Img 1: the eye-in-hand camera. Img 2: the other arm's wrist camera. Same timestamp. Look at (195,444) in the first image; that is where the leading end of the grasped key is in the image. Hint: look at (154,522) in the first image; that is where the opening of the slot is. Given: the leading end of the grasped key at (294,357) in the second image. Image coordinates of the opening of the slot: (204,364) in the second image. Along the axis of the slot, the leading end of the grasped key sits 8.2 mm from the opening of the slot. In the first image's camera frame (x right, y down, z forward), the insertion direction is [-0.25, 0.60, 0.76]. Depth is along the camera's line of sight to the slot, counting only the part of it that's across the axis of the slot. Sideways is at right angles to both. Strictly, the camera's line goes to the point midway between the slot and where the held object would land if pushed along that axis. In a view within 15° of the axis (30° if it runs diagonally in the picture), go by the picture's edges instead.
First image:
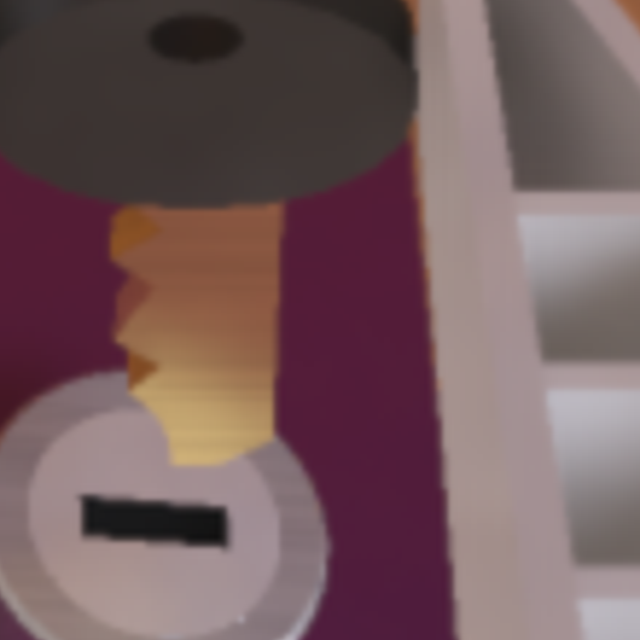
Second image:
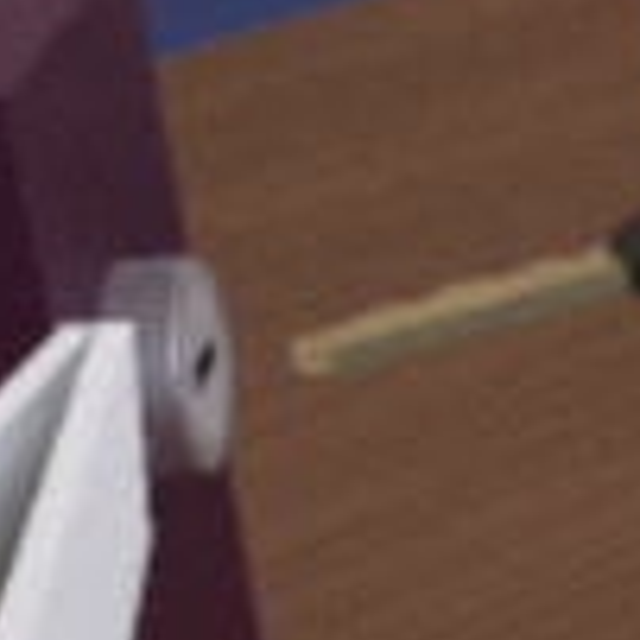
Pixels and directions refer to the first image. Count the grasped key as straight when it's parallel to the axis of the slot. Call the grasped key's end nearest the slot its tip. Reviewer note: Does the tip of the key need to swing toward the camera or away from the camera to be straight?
The tip needs to swing 12° toward the camera.

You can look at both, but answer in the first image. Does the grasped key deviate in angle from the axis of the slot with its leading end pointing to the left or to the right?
right

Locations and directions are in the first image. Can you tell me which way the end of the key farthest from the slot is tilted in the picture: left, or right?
Left

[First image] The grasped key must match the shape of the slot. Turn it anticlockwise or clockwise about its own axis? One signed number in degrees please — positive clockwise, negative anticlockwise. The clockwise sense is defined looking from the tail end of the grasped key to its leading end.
-2

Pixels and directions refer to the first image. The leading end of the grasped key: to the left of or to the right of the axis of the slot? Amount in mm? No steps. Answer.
0 mm
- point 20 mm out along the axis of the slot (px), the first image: (252,321)
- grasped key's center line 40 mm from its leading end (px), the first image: (195,54)
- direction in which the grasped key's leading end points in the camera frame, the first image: [0.00, 0.52, 0.86]
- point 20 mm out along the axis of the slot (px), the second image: (427,345)
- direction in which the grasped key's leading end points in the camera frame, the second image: [-0.96, 0.28, -0.05]
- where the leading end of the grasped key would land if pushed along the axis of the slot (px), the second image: (204,364)
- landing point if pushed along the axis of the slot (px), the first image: (157,522)

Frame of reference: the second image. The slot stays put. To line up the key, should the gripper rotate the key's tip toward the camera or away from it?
Rotate the tip 11° away from the camera.

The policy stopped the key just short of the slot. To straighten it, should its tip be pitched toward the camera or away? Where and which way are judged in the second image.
Its tip should be pitched away from the camera.
